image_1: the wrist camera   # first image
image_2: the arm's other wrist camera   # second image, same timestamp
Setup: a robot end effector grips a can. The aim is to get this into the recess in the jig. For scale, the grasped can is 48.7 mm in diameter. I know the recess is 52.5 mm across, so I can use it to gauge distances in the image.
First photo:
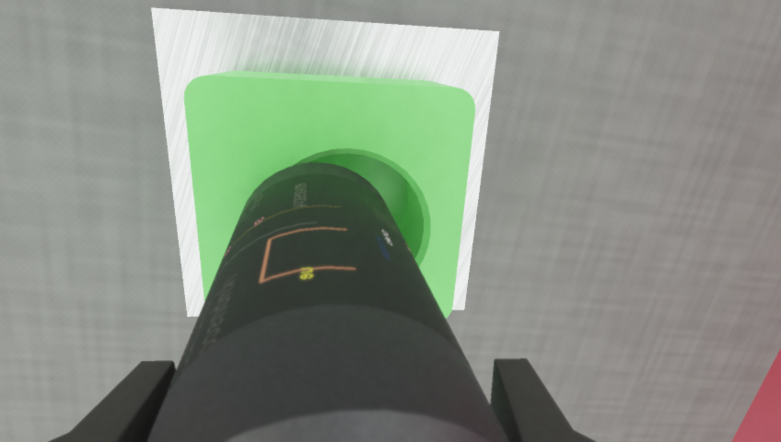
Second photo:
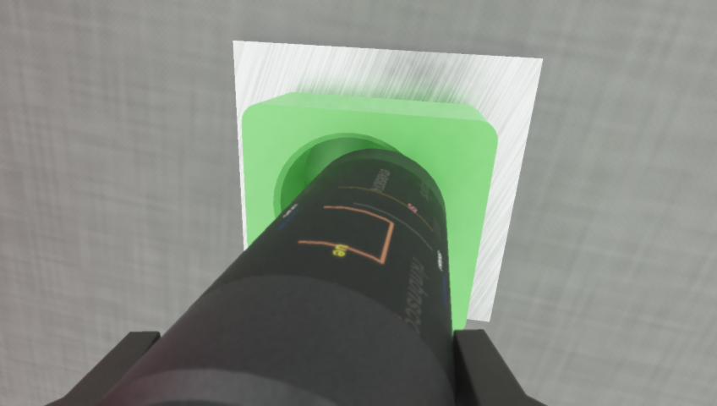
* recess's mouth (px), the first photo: (346, 233)
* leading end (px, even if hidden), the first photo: (317, 234)
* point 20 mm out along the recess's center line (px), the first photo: (349, 259)
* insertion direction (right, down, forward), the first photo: [-0.13, -0.35, 0.93]
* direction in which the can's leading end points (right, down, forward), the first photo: [-0.17, -0.35, 0.92]
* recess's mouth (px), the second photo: (349, 211)
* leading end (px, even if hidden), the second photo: (375, 215)
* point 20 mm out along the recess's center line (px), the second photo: (339, 234)
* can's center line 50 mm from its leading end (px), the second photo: (346, 291)
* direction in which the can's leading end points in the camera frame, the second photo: [0.18, -0.34, 0.92]
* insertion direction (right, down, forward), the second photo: [0.14, -0.35, 0.93]
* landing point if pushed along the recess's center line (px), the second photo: (376, 214)
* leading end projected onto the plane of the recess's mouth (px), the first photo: (317, 233)
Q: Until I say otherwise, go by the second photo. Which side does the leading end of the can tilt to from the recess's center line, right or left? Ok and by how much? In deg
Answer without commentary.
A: right, 2°
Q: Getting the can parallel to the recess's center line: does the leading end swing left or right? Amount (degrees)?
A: left, 2°
